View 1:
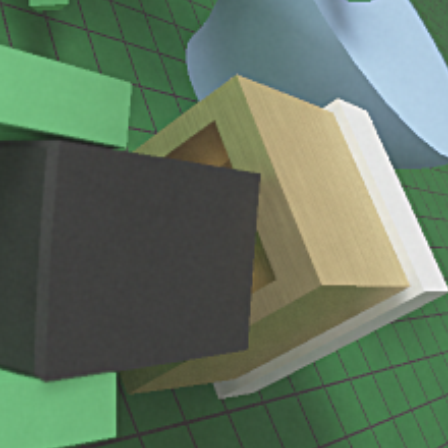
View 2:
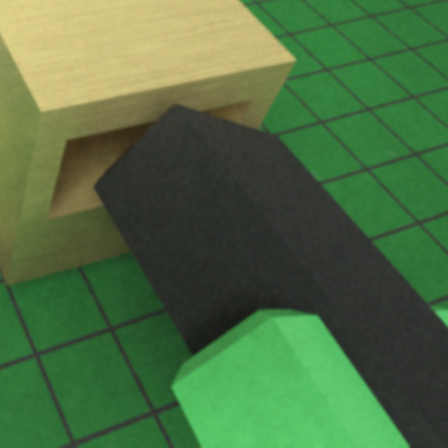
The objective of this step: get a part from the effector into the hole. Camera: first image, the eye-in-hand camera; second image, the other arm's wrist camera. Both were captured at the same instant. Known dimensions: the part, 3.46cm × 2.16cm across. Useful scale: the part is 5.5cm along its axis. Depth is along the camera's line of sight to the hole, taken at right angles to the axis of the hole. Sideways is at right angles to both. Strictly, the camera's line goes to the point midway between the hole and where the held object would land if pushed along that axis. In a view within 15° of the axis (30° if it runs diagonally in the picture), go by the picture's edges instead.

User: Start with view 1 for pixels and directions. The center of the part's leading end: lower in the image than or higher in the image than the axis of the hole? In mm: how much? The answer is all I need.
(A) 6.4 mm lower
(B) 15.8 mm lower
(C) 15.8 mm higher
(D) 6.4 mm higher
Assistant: A
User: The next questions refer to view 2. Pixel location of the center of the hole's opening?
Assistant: (146,161)
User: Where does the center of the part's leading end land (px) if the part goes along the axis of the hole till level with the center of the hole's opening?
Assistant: (183,151)
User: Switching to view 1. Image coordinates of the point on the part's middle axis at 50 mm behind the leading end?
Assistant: (24,256)
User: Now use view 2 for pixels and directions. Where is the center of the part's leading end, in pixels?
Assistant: (185,155)
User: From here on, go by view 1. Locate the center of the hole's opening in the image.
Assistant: (201,224)
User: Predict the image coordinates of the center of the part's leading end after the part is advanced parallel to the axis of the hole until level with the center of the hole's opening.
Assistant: (215,257)
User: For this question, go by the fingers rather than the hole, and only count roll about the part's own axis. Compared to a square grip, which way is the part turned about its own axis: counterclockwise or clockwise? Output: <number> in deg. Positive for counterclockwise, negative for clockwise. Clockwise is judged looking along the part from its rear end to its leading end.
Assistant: -3
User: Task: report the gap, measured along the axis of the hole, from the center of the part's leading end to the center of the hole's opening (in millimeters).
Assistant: 0.9 mm
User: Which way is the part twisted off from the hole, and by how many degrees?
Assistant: Clockwise, 32°
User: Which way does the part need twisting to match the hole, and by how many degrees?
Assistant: Counterclockwise, 32°
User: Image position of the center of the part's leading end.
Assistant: (213,257)
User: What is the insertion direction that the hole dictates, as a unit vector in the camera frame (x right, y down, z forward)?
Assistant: [0.41, 0.05, 0.91]
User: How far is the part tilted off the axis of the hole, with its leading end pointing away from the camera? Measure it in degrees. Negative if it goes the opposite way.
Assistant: 1
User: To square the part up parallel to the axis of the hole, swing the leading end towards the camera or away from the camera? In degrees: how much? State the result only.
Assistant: Towards, 1 degree
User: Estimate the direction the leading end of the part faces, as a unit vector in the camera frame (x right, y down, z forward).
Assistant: [0.39, 0.02, 0.92]
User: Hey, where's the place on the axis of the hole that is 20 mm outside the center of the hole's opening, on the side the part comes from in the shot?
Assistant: (136,216)
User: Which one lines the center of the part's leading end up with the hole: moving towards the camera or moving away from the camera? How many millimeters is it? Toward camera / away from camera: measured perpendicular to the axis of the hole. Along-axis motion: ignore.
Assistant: Away, 4.5 mm
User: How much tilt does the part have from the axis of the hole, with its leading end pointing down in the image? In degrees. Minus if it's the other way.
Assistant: -2
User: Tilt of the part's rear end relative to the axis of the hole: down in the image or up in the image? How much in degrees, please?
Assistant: Down, 2 degrees
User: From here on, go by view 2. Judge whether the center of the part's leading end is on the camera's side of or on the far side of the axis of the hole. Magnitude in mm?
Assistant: Far side, 4.0 mm
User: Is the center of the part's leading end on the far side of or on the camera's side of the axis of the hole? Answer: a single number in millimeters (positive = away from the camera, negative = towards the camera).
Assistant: 4.0
